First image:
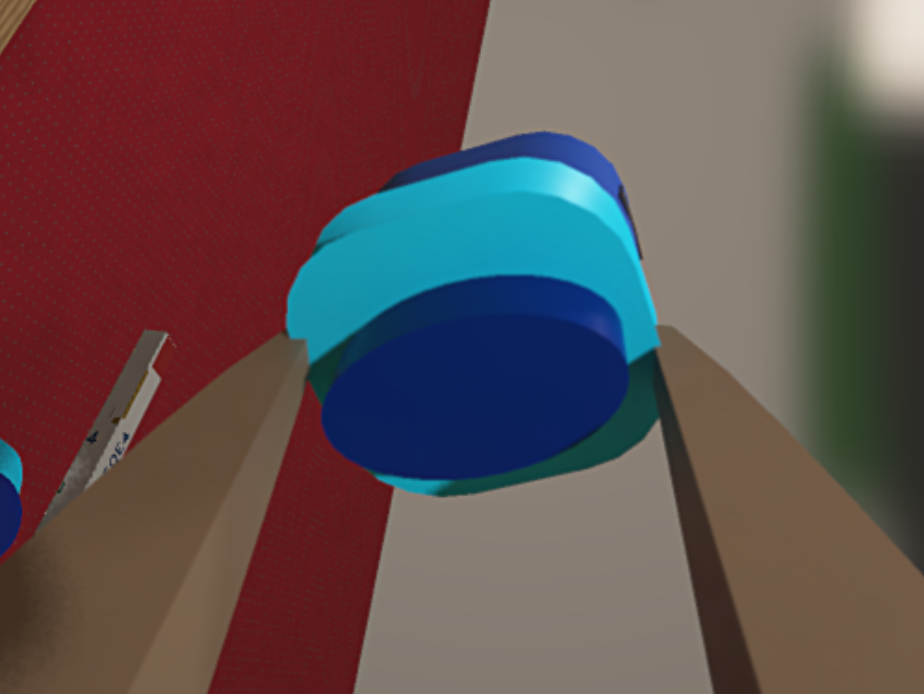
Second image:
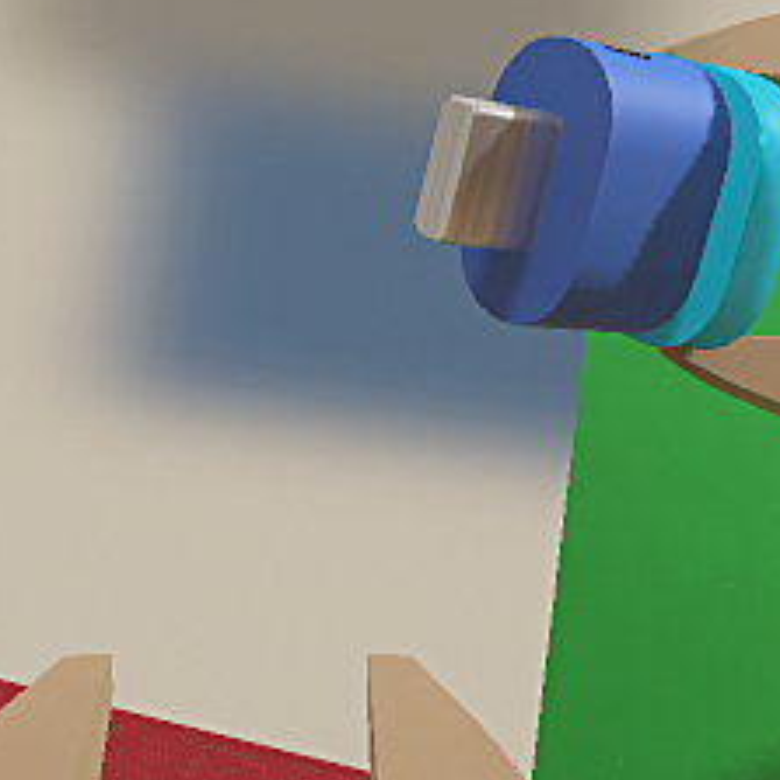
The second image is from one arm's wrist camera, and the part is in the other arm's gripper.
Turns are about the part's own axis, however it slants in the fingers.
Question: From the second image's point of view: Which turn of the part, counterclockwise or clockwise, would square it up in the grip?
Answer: Counterclockwise
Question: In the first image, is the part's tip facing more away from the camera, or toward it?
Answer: Away
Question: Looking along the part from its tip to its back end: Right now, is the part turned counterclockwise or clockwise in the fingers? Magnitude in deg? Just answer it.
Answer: Clockwise, 18 degrees
